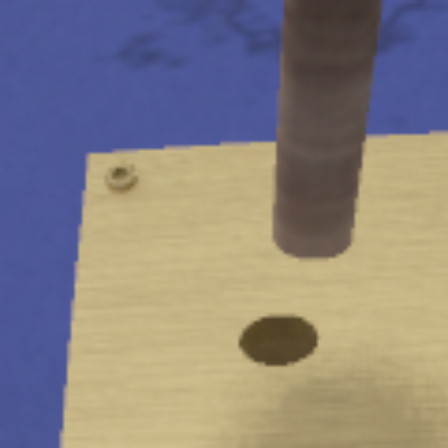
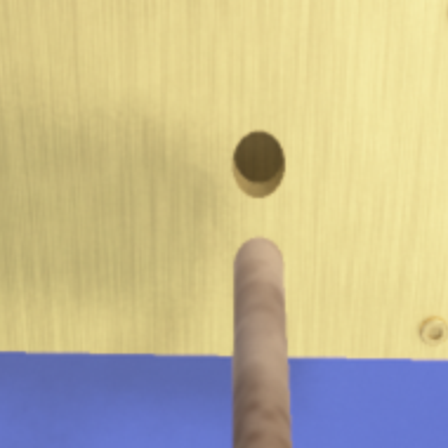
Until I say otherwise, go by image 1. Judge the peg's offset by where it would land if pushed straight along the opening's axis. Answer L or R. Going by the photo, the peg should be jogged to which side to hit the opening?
L

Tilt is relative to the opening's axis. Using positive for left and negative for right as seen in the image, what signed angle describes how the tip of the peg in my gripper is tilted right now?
7°

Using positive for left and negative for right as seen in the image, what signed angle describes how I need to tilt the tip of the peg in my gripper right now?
-7°
